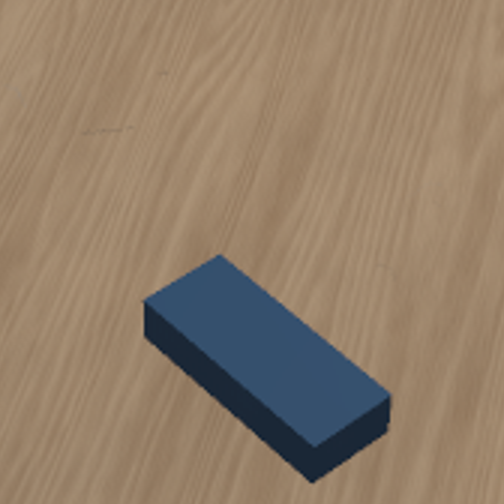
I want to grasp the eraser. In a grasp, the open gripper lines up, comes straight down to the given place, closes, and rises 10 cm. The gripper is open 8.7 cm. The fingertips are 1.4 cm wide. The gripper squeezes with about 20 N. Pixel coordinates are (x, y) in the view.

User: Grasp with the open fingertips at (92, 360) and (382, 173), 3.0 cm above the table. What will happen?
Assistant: The fingers miss it, and close on air.
